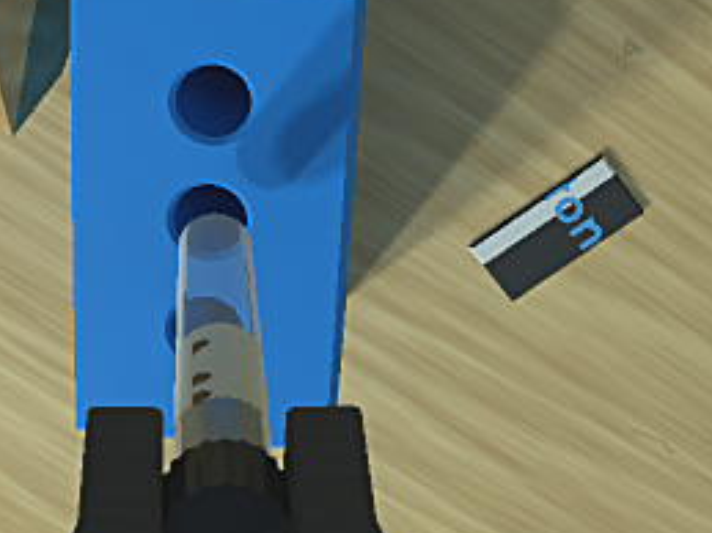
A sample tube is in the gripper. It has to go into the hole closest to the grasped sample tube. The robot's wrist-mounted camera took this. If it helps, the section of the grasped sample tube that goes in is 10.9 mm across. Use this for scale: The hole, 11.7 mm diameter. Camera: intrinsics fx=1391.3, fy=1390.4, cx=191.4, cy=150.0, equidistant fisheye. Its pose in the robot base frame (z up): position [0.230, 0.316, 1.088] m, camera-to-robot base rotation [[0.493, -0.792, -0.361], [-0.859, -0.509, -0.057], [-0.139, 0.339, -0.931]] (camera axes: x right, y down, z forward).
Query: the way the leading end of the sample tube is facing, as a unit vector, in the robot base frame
[-0.07, 0.12, -0.99]
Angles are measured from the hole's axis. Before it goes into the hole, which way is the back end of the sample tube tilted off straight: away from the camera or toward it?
The back end is tilted 3° toward the camera.
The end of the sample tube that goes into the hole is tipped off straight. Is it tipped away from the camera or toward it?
away
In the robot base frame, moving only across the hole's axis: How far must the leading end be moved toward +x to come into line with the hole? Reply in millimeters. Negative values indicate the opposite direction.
-1
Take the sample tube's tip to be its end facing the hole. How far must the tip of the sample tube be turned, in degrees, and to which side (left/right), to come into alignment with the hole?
8 degrees, right
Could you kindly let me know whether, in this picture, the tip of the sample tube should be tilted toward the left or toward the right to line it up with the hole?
The tip should be tilted toward the right.
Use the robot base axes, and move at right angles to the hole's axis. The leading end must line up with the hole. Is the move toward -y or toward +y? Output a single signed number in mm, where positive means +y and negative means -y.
2
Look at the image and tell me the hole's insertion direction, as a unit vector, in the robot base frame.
[0.00, 0.00, -1.00]
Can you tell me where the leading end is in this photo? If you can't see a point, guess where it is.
[215, 244]
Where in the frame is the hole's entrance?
[209, 221]
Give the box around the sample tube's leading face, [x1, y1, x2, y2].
[182, 214, 247, 274]
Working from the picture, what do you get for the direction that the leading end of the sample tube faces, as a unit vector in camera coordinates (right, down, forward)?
[0.00, -0.34, 0.94]
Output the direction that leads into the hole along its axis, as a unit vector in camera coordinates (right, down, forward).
[0.14, -0.34, 0.93]
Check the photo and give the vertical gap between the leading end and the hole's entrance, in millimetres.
10
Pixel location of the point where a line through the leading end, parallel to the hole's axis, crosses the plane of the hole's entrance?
[222, 219]
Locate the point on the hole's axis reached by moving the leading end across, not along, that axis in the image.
[201, 246]
